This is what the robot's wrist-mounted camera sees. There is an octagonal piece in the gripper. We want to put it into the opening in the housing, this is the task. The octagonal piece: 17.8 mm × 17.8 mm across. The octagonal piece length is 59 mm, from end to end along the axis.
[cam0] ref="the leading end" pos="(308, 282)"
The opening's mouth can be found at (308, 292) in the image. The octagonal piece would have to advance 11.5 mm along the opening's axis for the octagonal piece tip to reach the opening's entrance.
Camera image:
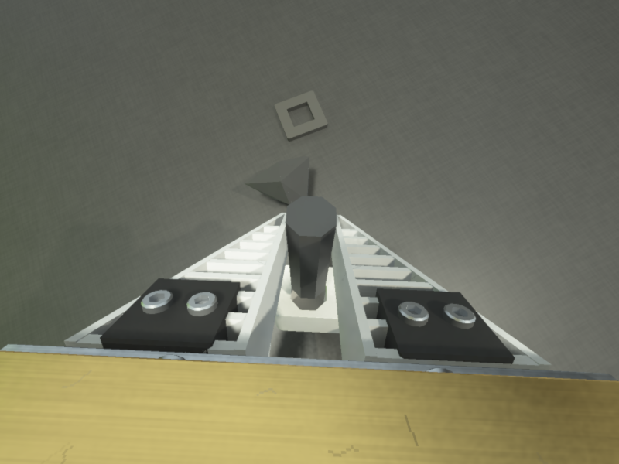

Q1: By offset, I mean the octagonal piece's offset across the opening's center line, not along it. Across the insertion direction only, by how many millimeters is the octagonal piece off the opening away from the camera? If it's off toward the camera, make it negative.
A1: +1.3 mm
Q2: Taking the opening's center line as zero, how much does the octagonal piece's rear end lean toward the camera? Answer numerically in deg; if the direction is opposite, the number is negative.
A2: 0
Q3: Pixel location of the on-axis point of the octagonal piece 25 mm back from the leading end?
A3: (309, 260)
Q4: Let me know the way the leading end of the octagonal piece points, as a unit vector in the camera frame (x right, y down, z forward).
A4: [-0.02, 0.56, 0.83]
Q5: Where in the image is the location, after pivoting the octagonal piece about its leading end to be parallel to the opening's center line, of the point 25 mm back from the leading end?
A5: (309, 260)
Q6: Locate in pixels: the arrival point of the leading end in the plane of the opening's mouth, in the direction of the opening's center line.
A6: (308, 290)
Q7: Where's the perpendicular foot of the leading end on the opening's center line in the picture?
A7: (309, 284)
